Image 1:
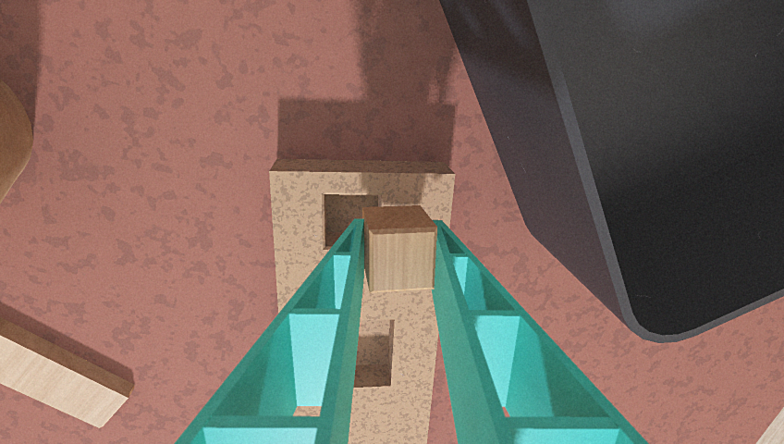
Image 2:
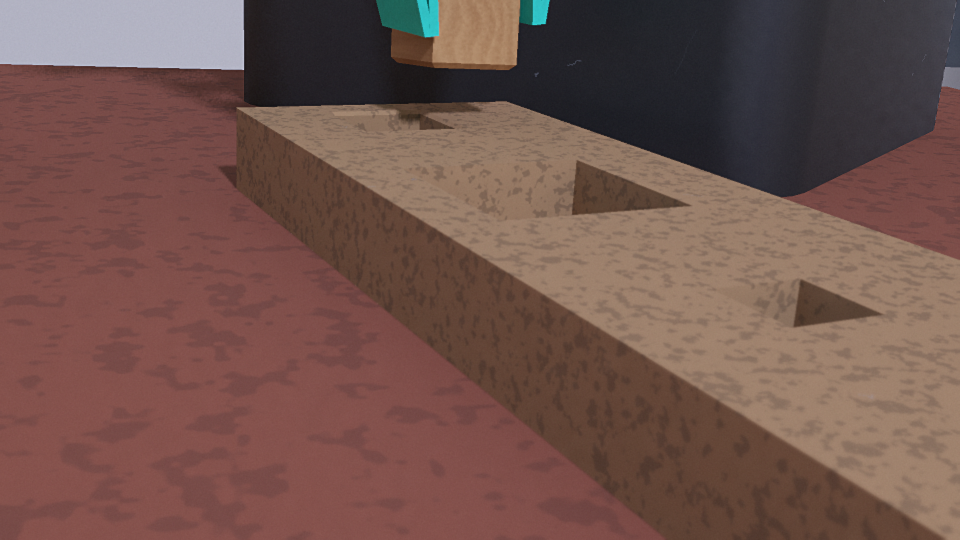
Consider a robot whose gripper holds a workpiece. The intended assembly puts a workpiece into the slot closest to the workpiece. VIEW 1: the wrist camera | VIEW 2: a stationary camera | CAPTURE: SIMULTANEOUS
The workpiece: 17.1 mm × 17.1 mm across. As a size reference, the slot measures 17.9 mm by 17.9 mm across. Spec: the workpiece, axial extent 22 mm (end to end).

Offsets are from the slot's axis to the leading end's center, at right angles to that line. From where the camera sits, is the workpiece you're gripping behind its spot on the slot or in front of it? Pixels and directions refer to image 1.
Behind

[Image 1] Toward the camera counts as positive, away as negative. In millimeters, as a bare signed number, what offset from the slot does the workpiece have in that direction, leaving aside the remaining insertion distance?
-1.5

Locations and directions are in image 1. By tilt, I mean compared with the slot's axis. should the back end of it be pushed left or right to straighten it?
left

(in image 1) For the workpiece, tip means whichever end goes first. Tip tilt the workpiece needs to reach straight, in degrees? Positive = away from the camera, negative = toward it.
-4°

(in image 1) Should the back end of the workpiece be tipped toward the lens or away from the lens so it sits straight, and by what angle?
Away from the lens, 4°

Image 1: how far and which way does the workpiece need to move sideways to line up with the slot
11.0 mm left
